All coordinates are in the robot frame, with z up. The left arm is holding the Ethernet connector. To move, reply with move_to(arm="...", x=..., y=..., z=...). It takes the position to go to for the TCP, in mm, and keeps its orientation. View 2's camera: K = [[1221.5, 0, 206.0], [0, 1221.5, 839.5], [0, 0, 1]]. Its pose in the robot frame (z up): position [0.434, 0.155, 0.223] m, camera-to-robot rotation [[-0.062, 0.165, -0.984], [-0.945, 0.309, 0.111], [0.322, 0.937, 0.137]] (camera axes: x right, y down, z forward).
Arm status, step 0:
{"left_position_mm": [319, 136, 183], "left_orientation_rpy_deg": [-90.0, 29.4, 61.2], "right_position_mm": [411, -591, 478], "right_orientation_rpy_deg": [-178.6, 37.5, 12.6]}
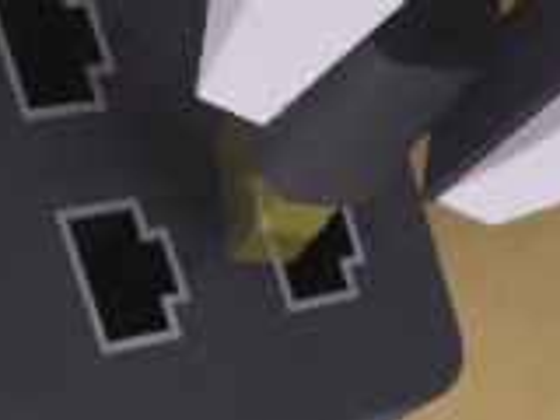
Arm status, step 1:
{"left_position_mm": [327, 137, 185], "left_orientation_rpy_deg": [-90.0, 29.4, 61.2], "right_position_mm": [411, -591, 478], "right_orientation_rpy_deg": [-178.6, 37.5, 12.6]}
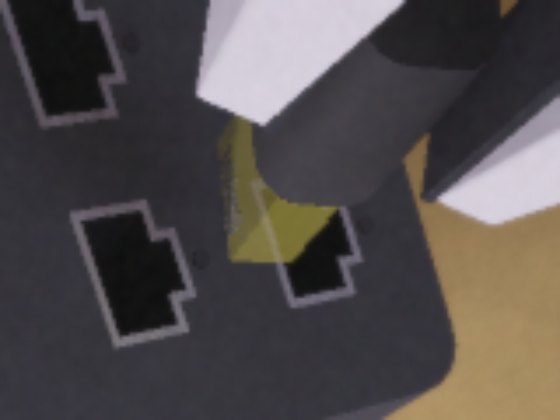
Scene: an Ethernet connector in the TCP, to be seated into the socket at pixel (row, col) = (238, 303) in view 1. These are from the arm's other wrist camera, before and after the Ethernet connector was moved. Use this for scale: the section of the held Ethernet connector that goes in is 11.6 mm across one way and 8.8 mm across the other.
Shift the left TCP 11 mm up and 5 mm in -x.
move_to(arm="left", x=322, y=137, z=196)
